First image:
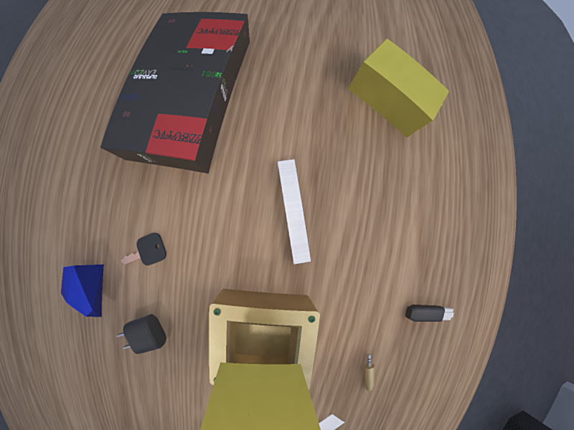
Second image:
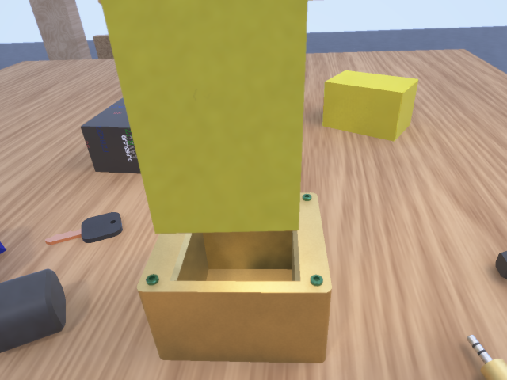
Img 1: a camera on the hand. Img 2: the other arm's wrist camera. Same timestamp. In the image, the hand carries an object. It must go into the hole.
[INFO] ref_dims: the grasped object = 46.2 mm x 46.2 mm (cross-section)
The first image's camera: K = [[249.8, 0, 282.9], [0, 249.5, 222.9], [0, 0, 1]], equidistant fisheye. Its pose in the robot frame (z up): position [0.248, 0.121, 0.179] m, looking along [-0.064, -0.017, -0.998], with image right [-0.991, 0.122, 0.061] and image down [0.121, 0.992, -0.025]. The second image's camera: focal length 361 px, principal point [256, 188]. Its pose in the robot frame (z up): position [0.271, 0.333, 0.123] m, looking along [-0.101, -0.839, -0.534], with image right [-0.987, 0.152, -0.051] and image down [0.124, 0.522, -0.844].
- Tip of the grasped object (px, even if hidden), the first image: [260, 393]
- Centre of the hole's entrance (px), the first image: [262, 356]
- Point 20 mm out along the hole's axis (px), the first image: [261, 370]
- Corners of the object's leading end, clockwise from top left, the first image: [221, 362], [299, 364], [295, 418], [226, 417]
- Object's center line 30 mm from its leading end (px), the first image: [260, 426]
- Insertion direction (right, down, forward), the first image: [-0.06, 0.02, 1.00]
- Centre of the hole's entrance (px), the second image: [240, 238]
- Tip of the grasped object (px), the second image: [231, 194]
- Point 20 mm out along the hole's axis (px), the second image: [236, 201]
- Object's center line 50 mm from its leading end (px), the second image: [219, 55]
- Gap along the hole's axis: 31 mm
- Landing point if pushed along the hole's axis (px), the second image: [237, 255]
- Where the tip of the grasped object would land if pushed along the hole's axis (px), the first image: [261, 369]

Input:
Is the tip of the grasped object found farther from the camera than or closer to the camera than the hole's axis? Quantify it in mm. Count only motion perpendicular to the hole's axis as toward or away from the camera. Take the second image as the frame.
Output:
Closer, 11 mm

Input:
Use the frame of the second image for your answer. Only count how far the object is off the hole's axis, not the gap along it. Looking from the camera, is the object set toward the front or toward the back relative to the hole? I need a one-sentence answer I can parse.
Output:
It is set toward the front.

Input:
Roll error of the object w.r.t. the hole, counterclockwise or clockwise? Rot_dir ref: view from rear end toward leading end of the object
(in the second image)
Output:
Counterclockwise

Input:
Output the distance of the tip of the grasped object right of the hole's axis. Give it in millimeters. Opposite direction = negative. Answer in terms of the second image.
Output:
-2

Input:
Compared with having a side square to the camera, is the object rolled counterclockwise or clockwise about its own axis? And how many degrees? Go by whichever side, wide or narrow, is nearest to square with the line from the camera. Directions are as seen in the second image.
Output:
Clockwise, 6°

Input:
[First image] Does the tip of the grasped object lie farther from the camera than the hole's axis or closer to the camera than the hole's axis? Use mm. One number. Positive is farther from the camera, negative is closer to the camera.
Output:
11

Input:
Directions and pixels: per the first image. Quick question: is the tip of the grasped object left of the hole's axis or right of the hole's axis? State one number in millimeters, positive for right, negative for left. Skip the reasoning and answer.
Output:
0
